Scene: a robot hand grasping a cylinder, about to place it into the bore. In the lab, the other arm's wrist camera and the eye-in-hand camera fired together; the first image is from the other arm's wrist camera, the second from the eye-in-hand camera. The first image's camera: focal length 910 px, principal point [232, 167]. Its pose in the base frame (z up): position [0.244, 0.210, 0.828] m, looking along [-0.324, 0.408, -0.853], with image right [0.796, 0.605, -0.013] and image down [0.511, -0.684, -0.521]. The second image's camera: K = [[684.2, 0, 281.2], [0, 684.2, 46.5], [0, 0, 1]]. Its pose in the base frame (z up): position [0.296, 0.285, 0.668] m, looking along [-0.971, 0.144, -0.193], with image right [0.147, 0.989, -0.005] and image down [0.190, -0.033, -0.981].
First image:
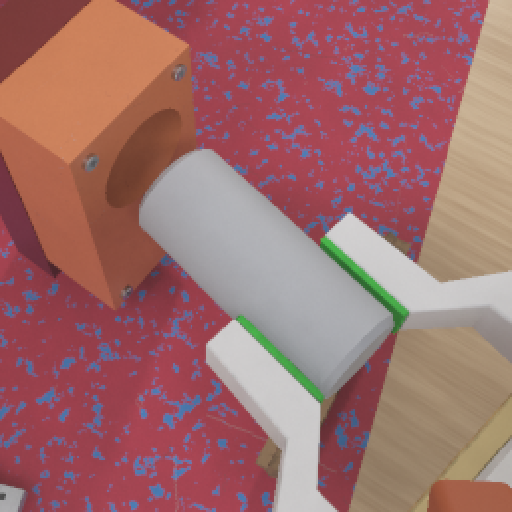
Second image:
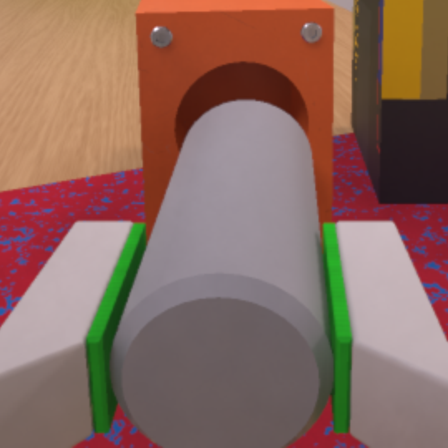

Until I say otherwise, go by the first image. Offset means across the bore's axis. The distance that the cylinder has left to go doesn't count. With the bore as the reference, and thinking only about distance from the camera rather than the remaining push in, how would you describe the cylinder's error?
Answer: Further from the camera than the target

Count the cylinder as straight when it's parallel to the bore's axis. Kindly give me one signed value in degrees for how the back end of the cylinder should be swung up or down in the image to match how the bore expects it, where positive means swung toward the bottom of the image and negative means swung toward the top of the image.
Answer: -9.2°

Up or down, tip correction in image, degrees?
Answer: Down 9.2°
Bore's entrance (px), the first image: [144, 159]
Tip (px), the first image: [173, 184]
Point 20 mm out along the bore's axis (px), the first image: [202, 197]
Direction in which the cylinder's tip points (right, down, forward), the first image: [-0.70, -0.64, 0.33]
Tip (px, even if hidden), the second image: [247, 158]
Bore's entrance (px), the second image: [242, 127]
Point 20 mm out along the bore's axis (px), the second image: [251, 156]
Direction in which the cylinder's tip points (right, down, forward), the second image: [0.00, -0.25, 0.97]
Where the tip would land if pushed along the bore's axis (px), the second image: [243, 144]
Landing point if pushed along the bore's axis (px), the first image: [146, 166]
